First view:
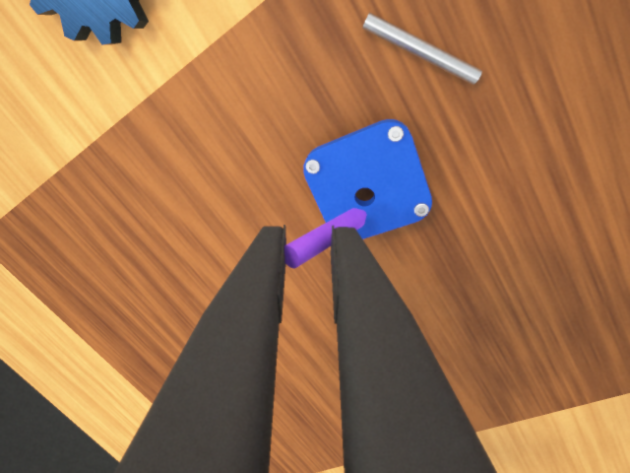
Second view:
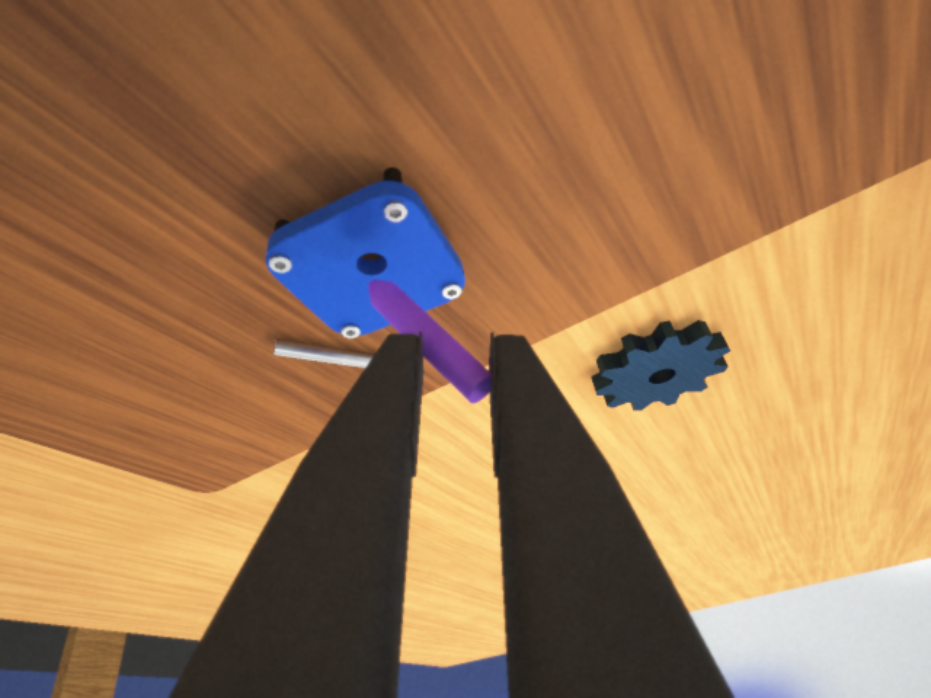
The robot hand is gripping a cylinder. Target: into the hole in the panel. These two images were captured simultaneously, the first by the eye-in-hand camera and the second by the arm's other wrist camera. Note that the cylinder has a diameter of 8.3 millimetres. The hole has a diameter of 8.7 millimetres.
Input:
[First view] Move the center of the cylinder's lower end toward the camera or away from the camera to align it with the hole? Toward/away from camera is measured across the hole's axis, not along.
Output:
toward
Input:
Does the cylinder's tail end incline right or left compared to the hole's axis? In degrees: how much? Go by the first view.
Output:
left, 33 deg
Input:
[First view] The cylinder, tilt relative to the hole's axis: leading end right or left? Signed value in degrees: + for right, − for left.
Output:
33
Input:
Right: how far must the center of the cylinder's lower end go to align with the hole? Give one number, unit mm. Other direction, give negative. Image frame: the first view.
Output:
0.6
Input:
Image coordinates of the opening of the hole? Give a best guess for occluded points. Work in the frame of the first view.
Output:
(364, 197)
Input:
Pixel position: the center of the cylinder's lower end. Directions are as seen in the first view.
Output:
(363, 213)
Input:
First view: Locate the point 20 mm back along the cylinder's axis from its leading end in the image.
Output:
(333, 231)
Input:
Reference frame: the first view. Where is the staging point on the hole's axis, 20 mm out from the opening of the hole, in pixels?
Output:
(364, 216)
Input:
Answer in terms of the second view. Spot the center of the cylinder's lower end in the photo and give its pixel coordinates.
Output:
(373, 284)
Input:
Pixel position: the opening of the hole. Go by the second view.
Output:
(371, 264)
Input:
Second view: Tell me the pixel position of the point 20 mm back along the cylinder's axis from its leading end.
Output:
(419, 329)
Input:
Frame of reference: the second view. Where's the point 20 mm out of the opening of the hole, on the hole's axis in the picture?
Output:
(374, 319)
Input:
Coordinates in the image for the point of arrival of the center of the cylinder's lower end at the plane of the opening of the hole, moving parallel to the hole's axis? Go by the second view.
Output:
(371, 256)
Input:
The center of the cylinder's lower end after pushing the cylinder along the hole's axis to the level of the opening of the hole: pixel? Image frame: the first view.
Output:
(363, 203)
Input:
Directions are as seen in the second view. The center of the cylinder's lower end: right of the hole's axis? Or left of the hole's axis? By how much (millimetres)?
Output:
right, 0.1 mm
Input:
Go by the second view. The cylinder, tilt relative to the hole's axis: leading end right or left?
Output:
left
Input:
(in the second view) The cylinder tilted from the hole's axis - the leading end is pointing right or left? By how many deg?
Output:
left, 33 deg
